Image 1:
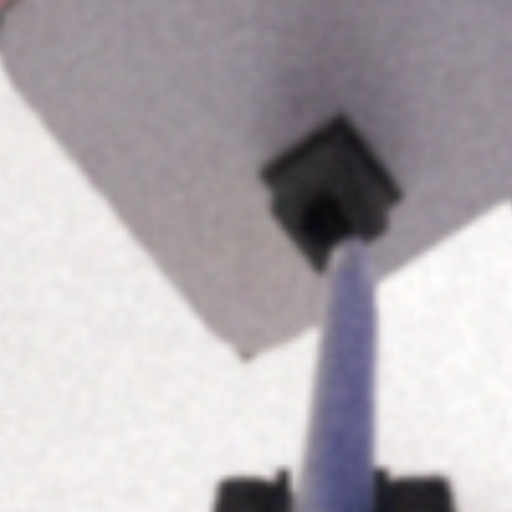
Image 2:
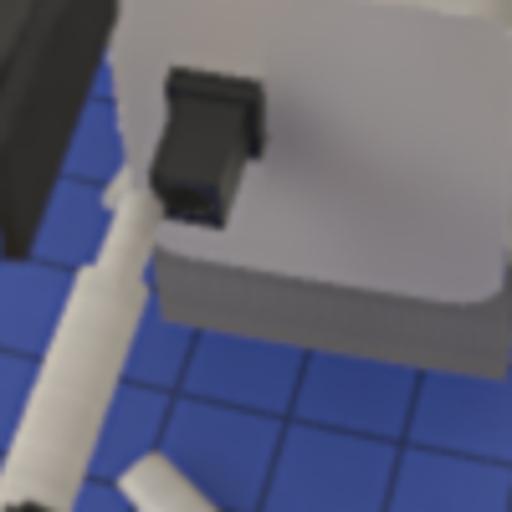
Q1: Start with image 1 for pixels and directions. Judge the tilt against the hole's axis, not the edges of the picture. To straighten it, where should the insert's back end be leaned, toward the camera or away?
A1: It should be leaned toward the camera.
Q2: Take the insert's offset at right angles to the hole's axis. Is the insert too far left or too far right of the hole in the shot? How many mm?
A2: Right, 4.1 mm
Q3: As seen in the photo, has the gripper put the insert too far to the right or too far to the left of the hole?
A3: It has put it too far to the right.
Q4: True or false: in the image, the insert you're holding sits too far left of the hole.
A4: False
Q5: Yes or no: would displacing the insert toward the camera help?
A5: Yes
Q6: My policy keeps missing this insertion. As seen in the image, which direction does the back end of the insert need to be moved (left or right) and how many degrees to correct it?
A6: Right, 2 degrees
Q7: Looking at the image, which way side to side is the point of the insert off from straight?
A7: Right
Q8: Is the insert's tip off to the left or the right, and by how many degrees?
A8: The right, 2°
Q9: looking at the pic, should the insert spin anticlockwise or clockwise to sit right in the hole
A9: anticlockwise
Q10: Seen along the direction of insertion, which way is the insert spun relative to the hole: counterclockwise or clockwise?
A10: It's spun clockwise.
